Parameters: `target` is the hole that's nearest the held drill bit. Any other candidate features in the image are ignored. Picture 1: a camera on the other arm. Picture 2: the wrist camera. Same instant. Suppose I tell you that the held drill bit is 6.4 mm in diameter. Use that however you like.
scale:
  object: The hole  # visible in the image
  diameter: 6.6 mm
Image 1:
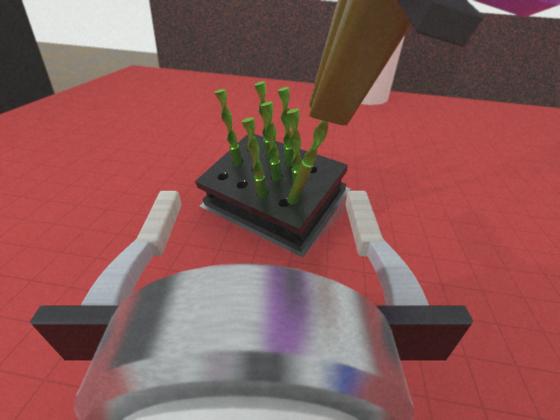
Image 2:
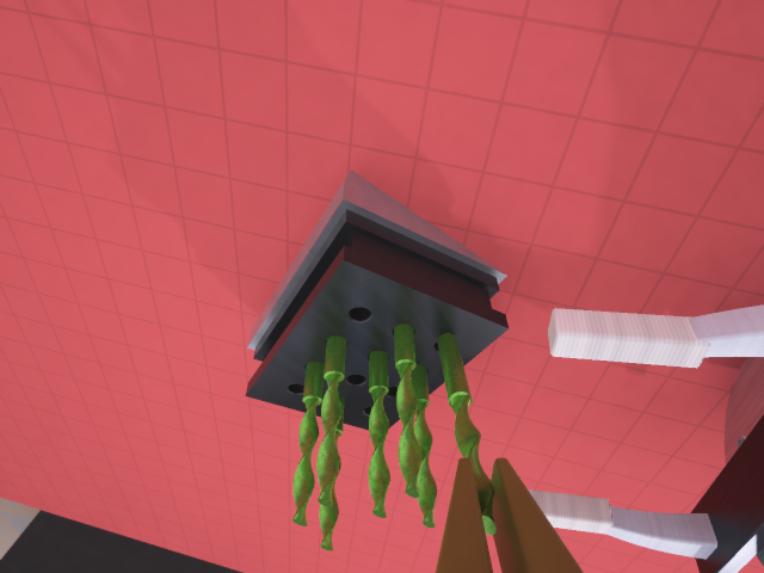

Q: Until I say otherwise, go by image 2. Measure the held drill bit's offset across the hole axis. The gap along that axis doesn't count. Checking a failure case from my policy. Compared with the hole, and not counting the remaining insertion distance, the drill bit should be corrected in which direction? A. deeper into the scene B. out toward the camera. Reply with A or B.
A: A

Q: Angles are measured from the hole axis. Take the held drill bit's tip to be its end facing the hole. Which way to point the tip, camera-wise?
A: Toward the camera.

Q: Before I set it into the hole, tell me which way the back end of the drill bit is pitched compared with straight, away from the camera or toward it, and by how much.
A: Toward the camera by 19°

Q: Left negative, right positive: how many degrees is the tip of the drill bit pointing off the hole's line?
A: -3°

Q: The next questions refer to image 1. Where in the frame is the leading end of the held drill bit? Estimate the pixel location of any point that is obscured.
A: (292, 201)

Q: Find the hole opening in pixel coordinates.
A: (284, 202)

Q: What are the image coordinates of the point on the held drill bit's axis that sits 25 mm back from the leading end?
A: (304, 170)

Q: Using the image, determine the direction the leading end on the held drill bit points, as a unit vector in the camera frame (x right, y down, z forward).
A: [-0.24, 0.63, 0.74]

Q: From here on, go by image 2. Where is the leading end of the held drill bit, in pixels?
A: (447, 340)

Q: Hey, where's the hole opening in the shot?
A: (444, 346)

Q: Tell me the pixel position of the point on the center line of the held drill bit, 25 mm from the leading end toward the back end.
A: (457, 388)

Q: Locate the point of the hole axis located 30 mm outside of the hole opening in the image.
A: (454, 429)

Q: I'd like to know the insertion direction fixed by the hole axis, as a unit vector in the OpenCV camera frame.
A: [-0.01, -0.71, 0.70]

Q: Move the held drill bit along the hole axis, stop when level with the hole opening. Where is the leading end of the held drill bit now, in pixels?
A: (446, 338)

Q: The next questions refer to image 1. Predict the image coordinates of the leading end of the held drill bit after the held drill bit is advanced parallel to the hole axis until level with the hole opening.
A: (292, 202)

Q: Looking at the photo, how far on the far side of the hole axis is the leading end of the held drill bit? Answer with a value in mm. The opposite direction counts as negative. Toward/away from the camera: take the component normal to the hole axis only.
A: -1

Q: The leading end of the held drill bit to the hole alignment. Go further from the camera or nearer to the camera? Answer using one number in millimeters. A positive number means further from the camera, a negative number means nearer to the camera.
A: 1

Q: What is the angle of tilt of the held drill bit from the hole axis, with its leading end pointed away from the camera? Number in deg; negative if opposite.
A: 2

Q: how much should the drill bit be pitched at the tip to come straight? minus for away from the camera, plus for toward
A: +2°
